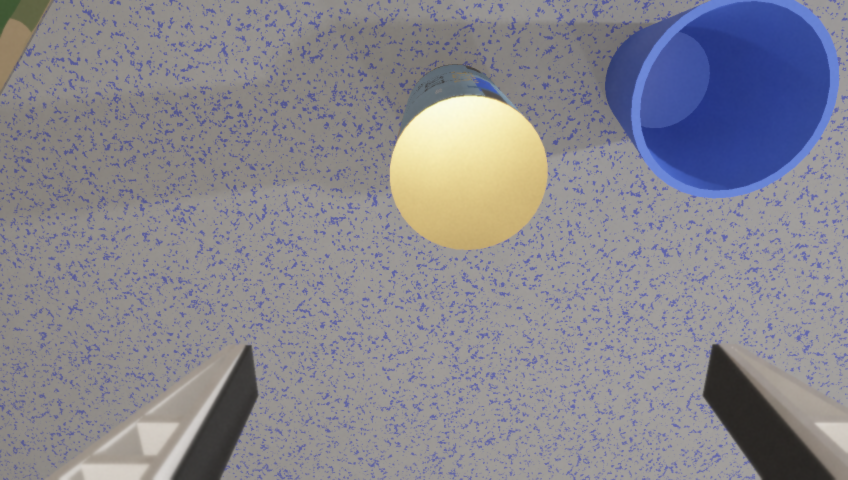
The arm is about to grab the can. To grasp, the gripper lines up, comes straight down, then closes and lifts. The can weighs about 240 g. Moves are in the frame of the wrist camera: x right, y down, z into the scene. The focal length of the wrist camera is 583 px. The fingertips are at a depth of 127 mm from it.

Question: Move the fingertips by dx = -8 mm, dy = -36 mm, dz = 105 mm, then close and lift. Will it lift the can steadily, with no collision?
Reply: No

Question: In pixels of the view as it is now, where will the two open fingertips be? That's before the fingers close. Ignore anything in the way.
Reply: (312, 220) and (558, 219)

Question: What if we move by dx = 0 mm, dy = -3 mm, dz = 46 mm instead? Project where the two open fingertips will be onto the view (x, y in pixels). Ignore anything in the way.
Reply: (300, 326) and (631, 325)

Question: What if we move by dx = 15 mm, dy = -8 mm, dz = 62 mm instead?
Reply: (355, 302) and (659, 301)

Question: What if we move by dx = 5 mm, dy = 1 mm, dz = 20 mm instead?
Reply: (299, 357) and (688, 357)

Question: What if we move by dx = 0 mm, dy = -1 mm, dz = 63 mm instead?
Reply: (311, 323) and (612, 322)
